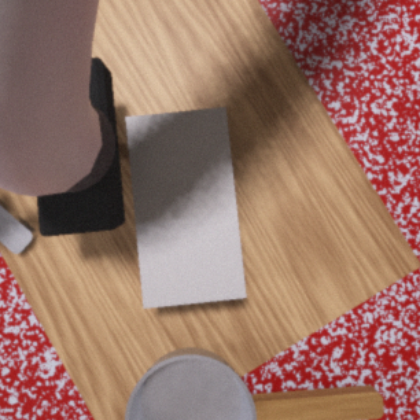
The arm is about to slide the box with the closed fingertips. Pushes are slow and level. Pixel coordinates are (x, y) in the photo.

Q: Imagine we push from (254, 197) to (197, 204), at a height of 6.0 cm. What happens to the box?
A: It slides along with almost no turn.
